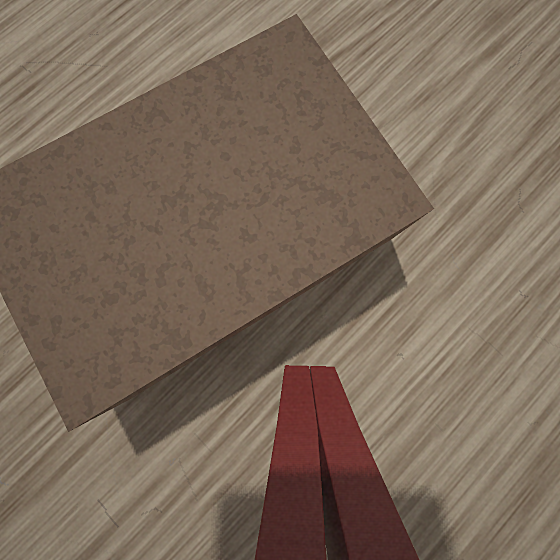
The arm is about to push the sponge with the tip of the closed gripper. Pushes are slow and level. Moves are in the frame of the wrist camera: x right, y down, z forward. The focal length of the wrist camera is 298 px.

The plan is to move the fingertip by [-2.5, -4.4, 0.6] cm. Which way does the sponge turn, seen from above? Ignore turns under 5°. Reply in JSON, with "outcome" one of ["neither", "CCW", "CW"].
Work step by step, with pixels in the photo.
The push goes from [308, 387] to [228, 246].
In the photo, it goes mostly up.
The center of mass is at [207, 220]. Projected to the push's height, it's at [210, 224].
The push's line passes through the center of mass.
Pushing up, through the center of mass, slides it with almost no turn.
Answer: {"outcome": "neither"}
